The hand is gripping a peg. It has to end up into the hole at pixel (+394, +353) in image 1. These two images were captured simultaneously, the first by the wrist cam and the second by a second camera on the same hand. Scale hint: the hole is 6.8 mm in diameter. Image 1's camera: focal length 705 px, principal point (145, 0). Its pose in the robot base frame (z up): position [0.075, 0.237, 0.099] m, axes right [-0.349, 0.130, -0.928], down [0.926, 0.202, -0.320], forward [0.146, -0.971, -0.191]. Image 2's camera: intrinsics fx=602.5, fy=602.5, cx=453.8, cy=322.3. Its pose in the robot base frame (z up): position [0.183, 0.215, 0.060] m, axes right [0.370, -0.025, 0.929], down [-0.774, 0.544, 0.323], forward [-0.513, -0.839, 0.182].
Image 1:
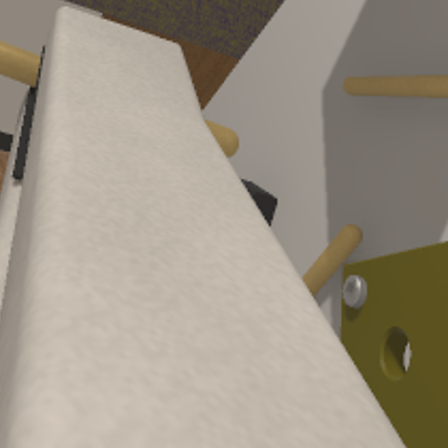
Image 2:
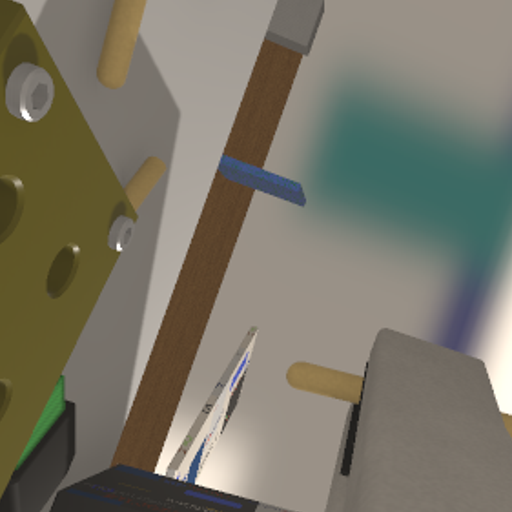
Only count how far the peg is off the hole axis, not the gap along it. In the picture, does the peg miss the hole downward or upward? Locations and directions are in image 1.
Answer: It misses upward in the picture.

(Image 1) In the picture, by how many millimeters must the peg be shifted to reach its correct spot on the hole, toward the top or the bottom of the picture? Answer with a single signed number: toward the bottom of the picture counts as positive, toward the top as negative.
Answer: +24.0 mm
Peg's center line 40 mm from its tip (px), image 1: (11, 61)
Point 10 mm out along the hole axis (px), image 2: (141, 296)
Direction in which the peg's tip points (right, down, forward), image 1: [0.93, 0.37, 0.07]

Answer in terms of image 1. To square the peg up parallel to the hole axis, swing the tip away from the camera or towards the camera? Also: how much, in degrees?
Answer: Away, 6 degrees

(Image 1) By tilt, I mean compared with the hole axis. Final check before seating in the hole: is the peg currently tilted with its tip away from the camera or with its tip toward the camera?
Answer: It is tilted with its tip 6° toward the camera.
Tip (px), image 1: (237, 148)
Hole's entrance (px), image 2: (63, 270)
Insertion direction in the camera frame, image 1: [0.93, 0.32, 0.19]
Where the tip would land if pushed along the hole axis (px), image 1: (394, 196)
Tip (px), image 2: (287, 372)

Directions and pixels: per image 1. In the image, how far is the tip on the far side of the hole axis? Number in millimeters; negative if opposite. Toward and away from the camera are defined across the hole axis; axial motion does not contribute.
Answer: 7.1

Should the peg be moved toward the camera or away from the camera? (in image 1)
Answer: toward the camera
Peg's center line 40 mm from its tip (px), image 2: (487, 421)
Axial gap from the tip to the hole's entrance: 30.3 mm
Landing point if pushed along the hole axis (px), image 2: (113, 317)

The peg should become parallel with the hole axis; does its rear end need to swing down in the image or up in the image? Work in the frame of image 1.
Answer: Down
